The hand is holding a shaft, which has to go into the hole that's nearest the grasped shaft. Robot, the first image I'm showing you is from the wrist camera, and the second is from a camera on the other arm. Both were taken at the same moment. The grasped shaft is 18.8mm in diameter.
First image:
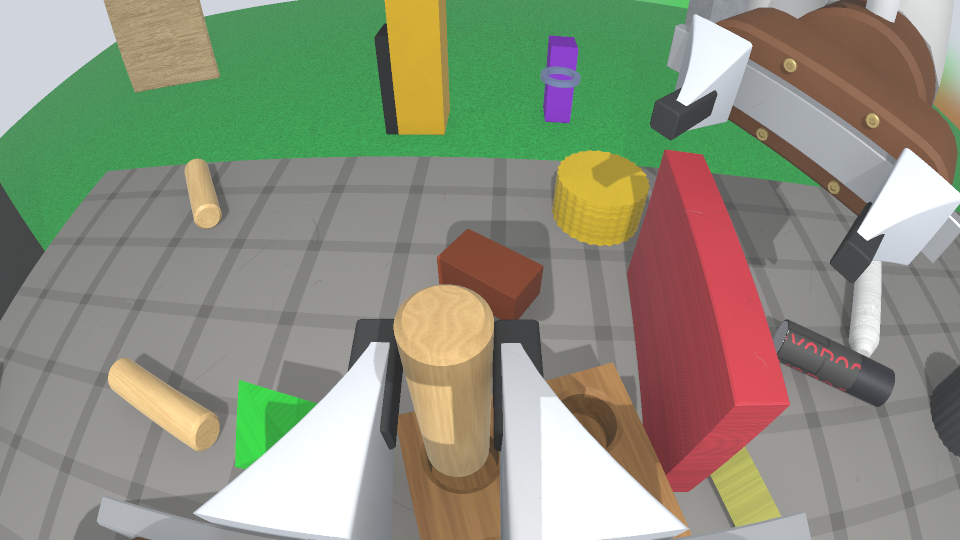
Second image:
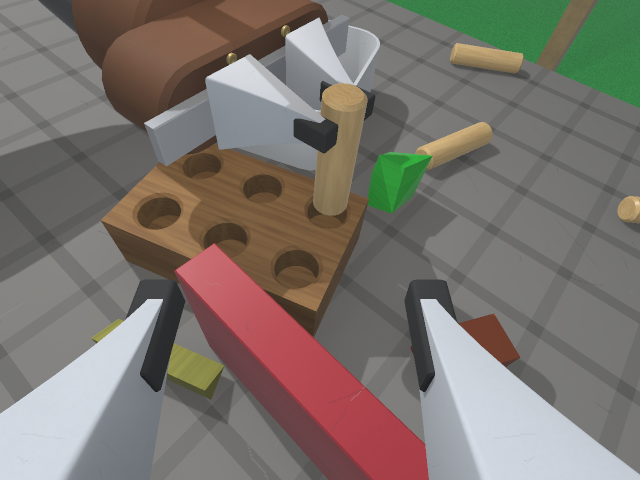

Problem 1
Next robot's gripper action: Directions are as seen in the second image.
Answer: It's lined up and straight, so slide it straight in.
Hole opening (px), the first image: (462, 454)
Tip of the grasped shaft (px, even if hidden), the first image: (458, 449)
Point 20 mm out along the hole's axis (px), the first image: (460, 429)
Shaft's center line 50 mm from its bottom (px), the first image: (448, 367)
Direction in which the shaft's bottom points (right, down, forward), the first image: [0.00, 0.67, 0.74]
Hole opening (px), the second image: (327, 210)
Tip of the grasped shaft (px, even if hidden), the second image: (329, 204)
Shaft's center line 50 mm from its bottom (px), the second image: (340, 130)
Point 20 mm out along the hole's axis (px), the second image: (331, 185)
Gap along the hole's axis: 4 mm
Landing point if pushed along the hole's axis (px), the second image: (329, 208)
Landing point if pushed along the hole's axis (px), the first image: (458, 453)

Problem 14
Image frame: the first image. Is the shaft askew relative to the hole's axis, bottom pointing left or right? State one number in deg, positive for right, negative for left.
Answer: 0
